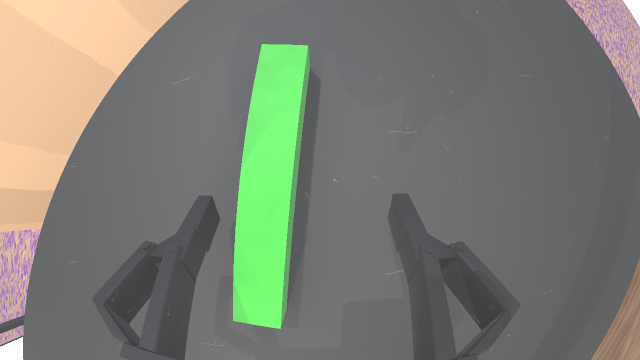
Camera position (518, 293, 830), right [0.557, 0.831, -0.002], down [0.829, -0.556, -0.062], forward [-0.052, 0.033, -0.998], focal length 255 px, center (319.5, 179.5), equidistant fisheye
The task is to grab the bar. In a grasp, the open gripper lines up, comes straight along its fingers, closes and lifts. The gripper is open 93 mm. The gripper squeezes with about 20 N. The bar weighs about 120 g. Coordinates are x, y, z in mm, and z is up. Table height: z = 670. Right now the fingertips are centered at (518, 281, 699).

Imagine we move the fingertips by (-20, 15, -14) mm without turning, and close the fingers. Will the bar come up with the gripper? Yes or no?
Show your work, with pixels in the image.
Open fingertips: (228, 165) and (385, 163)
Their height above the table: 14 mm
Way in: clear.
The fingers overlap it by 25 mm from their tips.
Width at the pads: 28 mm
Once gripped, the pads press on it head-on.
Weight: about 120 g
Center of mass: (270, 183)
The pads can hold that.
Answer: Yes

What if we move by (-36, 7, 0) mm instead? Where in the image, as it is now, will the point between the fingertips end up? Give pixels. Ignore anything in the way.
(274, 143)

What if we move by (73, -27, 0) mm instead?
(334, 338)

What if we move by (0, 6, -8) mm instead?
(311, 201)
